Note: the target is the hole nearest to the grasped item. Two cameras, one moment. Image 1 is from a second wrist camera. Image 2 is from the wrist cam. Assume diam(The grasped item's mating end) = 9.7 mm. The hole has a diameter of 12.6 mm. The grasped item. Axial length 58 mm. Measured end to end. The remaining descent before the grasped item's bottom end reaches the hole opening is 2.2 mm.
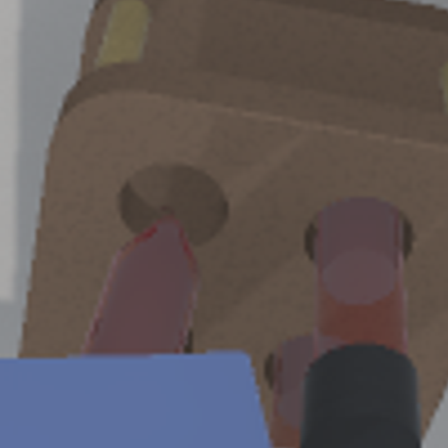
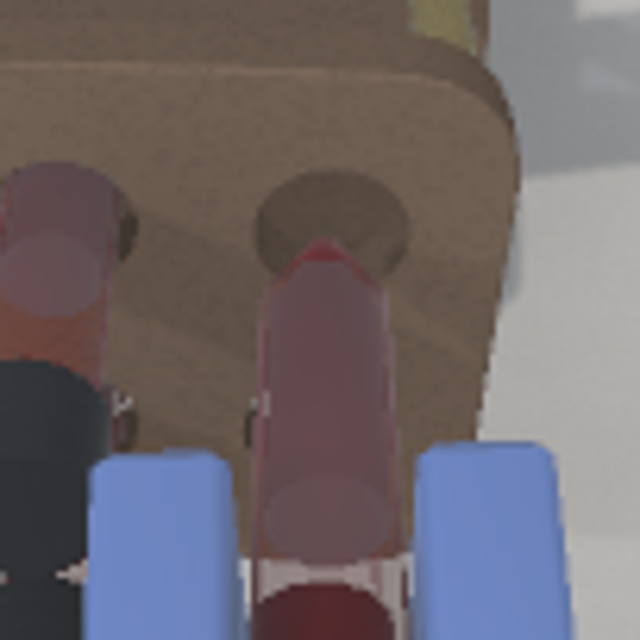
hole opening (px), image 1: (172, 207)
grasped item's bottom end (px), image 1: (170, 223)
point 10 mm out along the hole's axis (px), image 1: (163, 263)
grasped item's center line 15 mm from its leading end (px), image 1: (144, 312)
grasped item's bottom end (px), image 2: (323, 249)
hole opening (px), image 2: (331, 233)
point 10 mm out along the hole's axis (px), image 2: (334, 311)
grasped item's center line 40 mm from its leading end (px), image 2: (329, 606)
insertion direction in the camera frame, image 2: [-0.09, -0.74, 0.67]
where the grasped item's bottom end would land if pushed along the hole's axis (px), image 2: (322, 233)
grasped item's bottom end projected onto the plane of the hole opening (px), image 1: (172, 212)
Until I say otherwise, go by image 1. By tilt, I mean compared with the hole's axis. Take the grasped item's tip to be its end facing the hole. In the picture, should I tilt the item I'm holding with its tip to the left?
Yes
